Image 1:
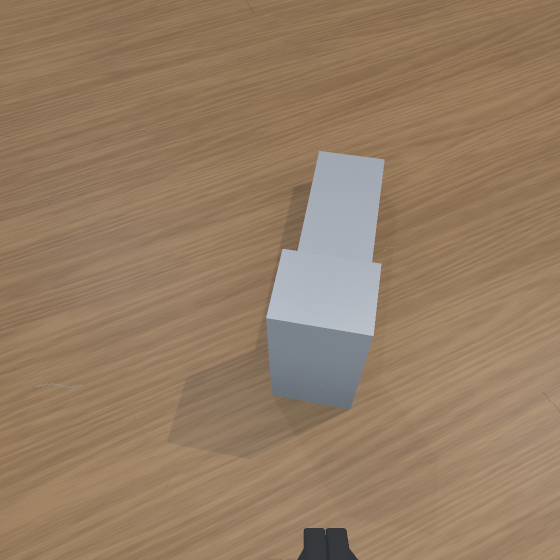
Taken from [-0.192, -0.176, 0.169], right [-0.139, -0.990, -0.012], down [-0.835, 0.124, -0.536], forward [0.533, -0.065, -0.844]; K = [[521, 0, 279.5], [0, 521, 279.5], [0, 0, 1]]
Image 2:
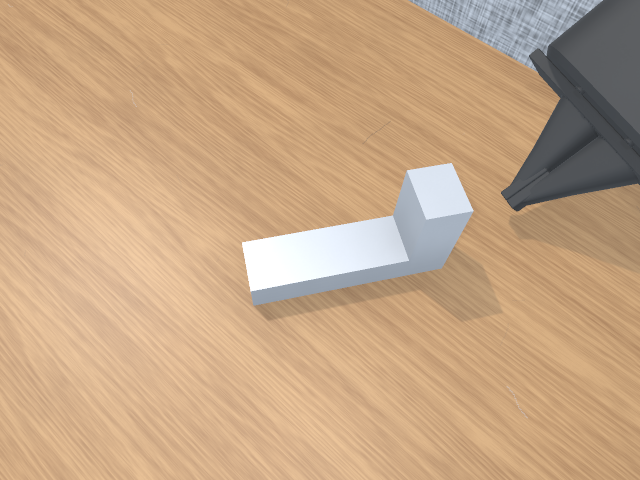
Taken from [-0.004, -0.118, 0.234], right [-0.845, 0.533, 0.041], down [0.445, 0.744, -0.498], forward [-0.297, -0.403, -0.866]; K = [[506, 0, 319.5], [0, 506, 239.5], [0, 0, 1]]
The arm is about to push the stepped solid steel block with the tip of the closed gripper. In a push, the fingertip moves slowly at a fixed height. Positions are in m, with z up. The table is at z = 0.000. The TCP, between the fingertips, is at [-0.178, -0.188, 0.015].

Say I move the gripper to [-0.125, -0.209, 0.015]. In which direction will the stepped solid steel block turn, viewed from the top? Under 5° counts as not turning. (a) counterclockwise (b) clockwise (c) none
a

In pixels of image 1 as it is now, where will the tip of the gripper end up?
[359, 352]

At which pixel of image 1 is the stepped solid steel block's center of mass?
[330, 282]
